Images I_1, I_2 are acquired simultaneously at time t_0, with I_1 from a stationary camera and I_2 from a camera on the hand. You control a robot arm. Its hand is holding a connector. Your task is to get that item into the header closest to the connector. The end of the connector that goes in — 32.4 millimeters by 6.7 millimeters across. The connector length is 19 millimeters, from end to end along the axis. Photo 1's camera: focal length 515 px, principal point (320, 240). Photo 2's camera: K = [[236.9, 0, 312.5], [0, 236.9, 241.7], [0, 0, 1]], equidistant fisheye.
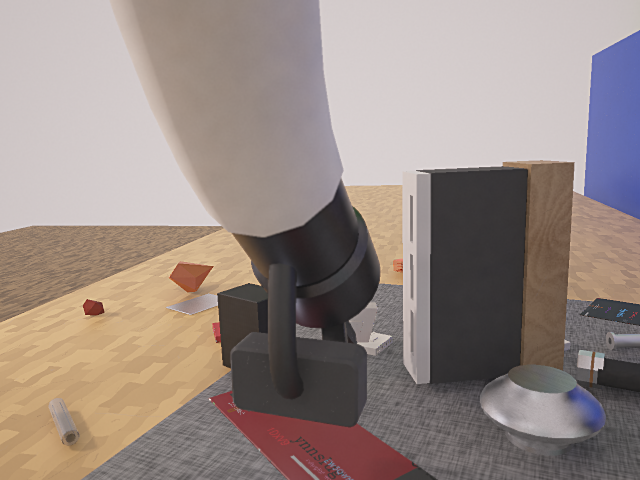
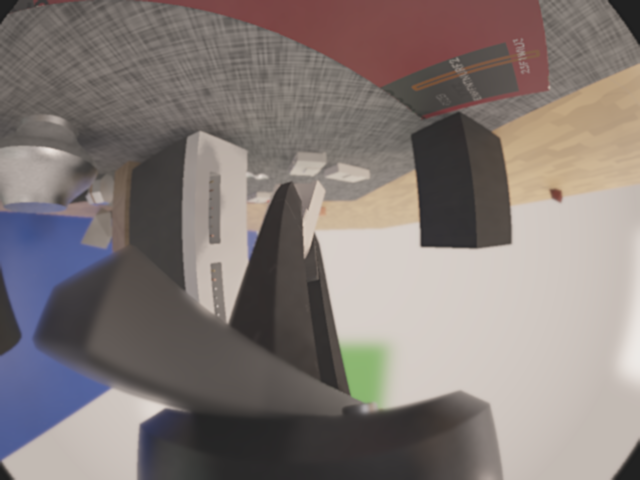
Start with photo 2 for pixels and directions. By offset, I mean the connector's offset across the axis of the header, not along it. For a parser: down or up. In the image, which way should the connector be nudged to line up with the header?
up

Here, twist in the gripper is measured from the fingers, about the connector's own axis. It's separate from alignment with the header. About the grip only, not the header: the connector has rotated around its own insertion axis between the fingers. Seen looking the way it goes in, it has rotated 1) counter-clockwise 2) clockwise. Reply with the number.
1

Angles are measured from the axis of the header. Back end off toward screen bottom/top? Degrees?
Toward screen bottom, 6°

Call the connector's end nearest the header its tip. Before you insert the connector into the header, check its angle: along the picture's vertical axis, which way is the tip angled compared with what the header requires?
Up

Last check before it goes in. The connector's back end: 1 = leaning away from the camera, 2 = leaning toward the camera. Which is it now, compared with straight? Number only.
2

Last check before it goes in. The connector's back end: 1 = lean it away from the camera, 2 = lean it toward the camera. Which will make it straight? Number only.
1

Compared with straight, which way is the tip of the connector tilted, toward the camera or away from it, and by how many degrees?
Away from the camera, 5°

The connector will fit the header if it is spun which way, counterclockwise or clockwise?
counterclockwise

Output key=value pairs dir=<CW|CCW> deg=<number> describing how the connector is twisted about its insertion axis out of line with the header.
dir=CW deg=22

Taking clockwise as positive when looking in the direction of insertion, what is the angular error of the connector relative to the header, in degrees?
22°
